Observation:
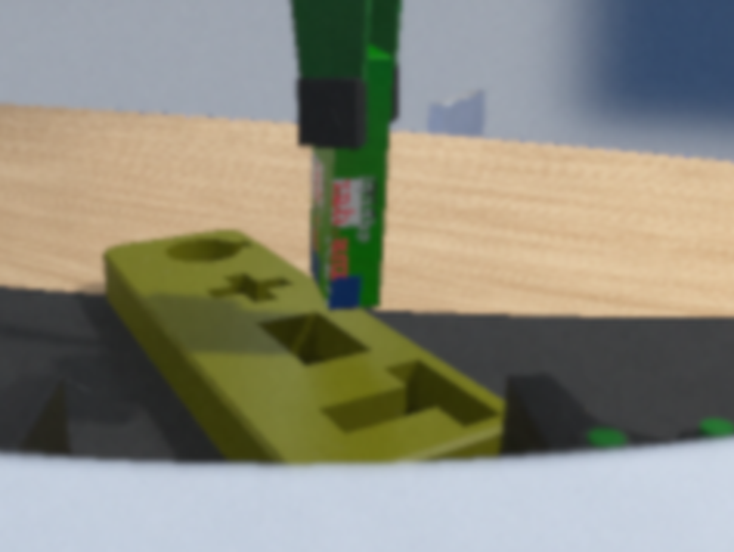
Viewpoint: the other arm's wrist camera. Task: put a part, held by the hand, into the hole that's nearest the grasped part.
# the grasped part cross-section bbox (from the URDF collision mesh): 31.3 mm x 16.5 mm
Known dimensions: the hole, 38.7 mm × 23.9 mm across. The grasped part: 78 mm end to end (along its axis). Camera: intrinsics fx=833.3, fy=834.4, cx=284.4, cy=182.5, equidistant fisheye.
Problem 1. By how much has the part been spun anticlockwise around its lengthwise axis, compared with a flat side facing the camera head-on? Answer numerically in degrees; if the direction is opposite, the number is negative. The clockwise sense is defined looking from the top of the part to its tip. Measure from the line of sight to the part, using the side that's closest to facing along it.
+14
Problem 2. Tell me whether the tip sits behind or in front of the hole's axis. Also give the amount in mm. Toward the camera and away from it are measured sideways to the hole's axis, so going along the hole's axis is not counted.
Unclear from this view: somewhere between 8.0 mm in front and 4.0 mm behind. I'd look again from closer, or from another side.
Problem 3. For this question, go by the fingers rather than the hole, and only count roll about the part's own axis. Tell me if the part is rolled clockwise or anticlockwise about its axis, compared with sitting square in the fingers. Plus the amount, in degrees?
Anticlockwise, 29°
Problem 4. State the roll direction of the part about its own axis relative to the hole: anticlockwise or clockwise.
Clockwise
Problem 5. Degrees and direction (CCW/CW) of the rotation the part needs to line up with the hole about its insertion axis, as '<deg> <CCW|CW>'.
16 CCW
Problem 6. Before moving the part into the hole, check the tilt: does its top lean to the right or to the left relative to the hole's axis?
Right
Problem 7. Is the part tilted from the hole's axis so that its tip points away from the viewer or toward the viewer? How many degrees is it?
Away, 4°
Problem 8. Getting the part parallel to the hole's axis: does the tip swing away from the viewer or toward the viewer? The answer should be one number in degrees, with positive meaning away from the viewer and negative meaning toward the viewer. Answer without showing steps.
-4
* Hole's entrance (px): (312, 336)
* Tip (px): (343, 289)
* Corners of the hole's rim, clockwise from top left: (255, 323), (317, 310), (372, 350), (305, 366)
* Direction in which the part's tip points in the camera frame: [-0.01, 0.95, 0.30]
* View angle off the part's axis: 65°
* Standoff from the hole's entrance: 16.5 mm
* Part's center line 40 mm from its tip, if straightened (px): (342, 169)
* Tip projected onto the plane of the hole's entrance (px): (342, 335)
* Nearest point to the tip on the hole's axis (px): (311, 290)
